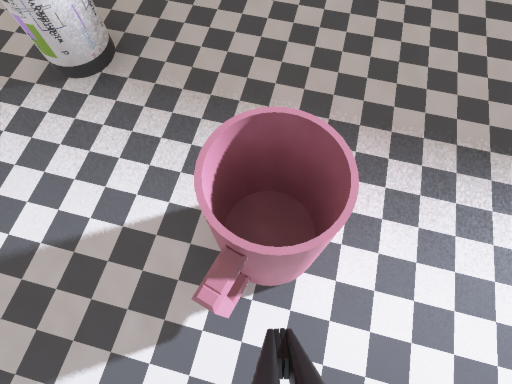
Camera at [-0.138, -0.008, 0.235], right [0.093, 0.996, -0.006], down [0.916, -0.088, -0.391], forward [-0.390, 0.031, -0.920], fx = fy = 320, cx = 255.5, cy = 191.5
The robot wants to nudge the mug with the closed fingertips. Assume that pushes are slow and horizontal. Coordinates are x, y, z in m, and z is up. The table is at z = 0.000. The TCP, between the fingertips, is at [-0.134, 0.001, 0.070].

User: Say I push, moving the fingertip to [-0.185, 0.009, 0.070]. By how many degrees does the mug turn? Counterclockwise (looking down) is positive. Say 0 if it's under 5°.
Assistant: 7

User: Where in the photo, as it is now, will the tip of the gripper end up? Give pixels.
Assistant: [282, 230]

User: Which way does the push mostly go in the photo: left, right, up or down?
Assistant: up

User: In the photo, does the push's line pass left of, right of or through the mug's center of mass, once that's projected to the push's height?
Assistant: Right of it

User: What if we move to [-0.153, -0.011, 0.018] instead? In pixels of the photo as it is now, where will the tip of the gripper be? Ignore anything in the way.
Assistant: [251, 303]

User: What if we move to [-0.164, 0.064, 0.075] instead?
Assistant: [398, 258]

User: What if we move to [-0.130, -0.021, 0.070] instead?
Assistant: [233, 349]

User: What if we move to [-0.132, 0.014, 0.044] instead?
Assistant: [299, 337]

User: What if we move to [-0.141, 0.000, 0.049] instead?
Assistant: [273, 320]
